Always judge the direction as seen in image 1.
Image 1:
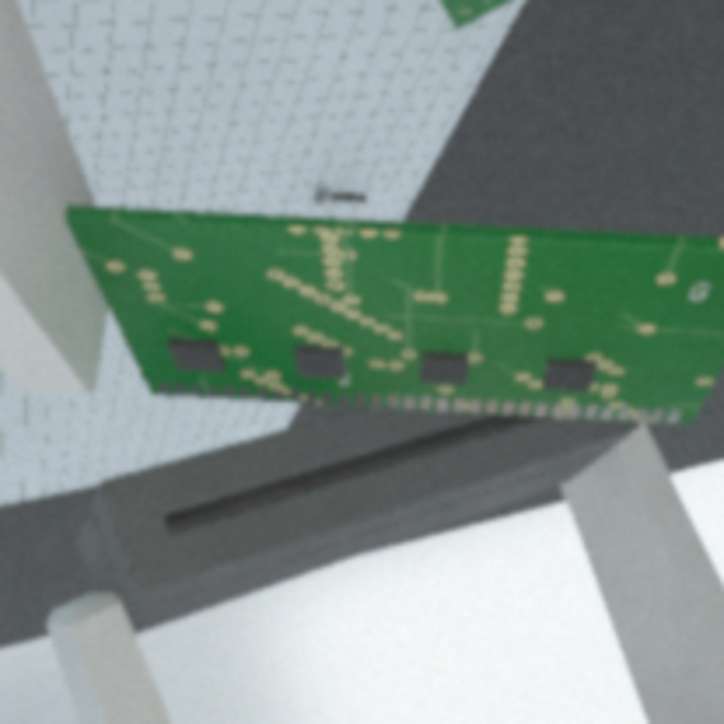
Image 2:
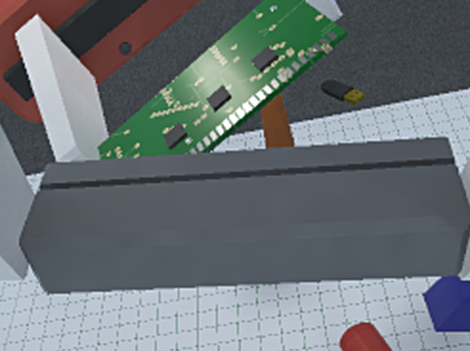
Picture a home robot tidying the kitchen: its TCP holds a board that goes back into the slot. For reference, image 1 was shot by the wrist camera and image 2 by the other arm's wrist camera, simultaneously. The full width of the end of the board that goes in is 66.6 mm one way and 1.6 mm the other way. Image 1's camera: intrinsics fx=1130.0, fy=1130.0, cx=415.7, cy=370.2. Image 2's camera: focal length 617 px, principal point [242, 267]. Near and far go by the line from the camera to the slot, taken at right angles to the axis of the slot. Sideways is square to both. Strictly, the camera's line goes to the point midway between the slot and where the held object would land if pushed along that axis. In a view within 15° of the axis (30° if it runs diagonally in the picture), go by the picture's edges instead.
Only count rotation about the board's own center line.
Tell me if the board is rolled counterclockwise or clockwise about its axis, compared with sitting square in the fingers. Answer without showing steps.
clockwise

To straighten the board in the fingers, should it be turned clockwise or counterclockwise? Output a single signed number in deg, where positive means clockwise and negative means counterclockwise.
-3

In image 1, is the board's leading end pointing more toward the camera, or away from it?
away
